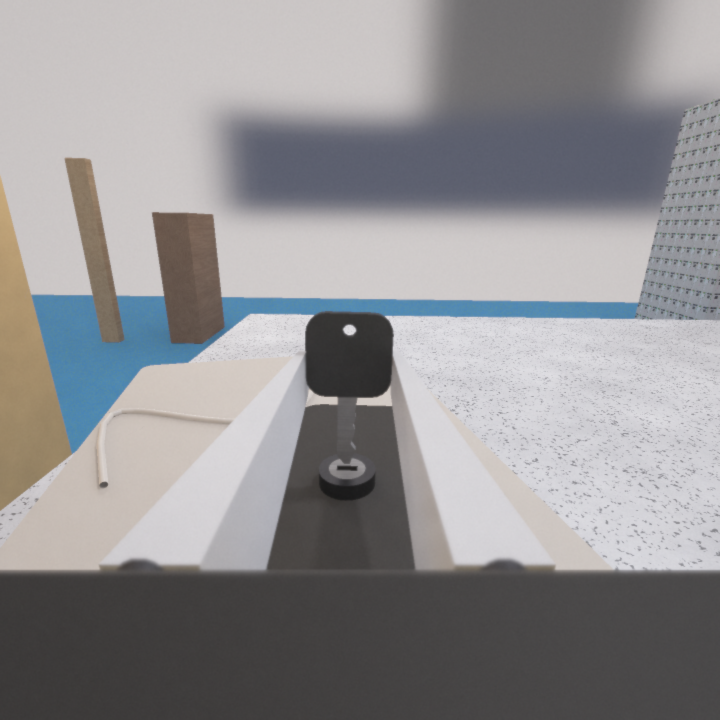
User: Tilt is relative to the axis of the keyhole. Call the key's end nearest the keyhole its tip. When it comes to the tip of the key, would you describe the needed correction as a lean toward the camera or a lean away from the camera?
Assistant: Away
